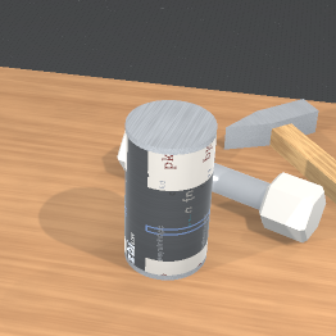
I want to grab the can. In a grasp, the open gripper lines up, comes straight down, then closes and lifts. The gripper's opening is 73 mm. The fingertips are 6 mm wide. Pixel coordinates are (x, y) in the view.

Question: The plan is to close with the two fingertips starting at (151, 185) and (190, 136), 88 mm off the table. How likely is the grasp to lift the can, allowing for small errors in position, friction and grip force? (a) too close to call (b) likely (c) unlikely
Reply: a
